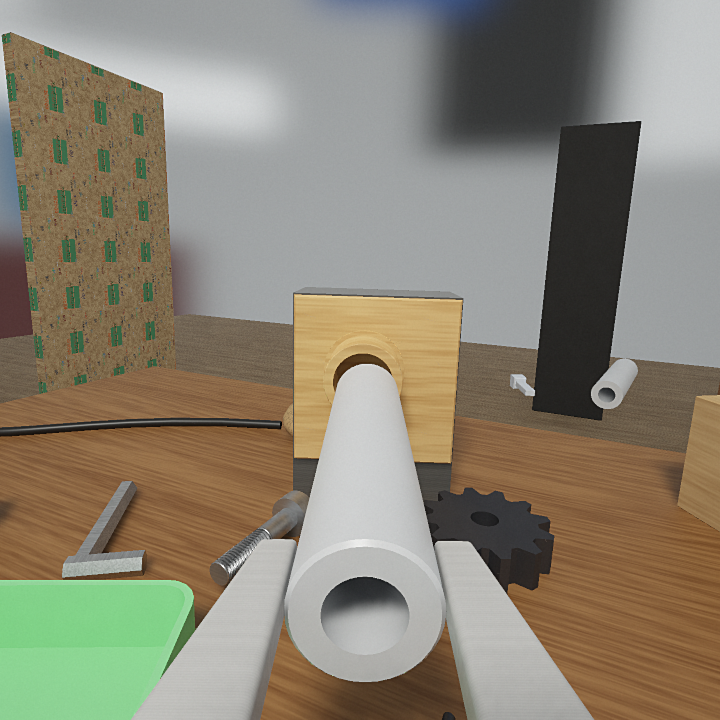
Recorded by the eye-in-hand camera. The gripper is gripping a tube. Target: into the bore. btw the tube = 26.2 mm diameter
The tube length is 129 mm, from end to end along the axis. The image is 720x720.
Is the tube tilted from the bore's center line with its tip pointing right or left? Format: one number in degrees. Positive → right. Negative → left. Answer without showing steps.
-0.7
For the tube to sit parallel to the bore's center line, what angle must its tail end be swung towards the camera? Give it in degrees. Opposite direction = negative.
-0.5
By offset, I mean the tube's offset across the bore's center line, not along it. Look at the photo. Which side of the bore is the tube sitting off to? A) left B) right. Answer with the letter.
B
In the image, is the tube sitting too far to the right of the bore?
Yes
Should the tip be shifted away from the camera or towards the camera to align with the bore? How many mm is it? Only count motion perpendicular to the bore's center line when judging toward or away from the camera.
1 mm towards
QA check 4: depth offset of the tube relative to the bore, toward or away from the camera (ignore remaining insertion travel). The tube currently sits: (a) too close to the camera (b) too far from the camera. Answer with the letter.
b
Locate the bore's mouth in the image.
(362, 382)
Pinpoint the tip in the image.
(367, 394)
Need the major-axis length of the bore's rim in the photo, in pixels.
60
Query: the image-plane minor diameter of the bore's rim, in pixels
58
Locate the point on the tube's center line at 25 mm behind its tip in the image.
(366, 412)
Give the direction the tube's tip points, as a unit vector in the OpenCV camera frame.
[0.00, -0.19, 0.98]
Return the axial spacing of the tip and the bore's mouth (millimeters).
14
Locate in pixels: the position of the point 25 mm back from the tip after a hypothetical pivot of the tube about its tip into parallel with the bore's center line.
(365, 413)
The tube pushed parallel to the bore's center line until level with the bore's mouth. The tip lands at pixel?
(367, 385)
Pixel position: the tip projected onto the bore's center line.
(362, 391)
